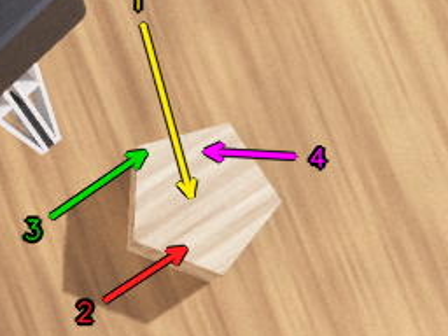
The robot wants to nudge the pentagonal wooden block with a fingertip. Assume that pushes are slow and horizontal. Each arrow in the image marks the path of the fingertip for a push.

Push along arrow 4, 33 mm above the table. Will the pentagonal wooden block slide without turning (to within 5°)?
No.
